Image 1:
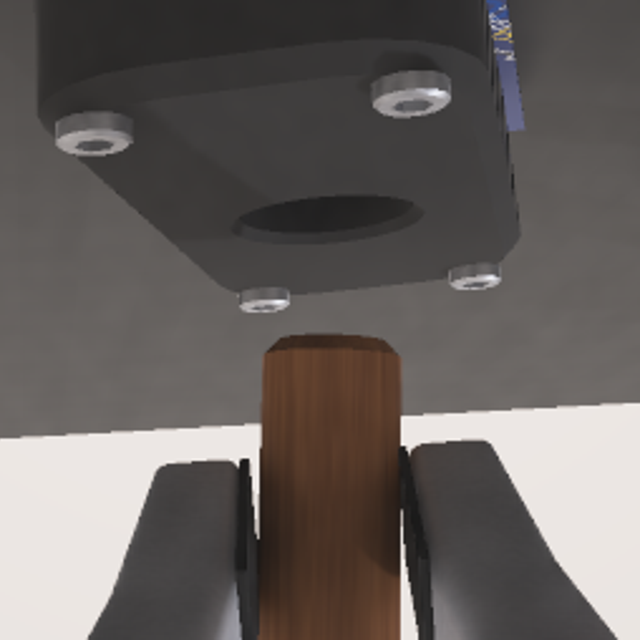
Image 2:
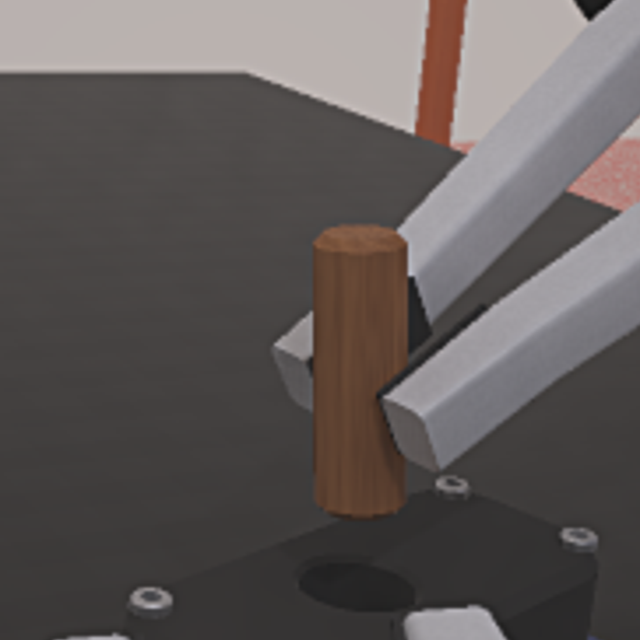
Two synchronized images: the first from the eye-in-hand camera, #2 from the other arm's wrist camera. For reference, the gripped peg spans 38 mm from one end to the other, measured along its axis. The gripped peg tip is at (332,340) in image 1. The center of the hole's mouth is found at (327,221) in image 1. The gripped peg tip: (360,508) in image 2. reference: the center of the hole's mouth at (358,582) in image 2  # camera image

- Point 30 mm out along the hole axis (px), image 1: (356,560)
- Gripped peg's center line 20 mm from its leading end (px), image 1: (328,572)
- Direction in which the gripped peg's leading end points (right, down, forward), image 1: [0.02, -0.95, 0.30]
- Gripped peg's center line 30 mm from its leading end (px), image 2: (360,294)
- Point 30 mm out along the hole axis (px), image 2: (382,376)
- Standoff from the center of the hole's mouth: 11 mm
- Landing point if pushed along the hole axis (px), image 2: (352,582)
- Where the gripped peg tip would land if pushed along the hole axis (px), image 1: (322,223)

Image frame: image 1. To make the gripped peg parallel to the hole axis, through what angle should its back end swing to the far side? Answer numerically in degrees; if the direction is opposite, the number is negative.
-2.9

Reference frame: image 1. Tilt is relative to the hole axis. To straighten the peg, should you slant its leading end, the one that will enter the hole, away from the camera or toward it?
away

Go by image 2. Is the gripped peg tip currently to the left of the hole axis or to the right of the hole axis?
Left

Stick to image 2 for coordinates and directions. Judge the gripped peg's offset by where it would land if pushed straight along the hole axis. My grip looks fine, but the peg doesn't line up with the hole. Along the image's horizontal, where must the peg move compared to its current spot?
To the right of it.
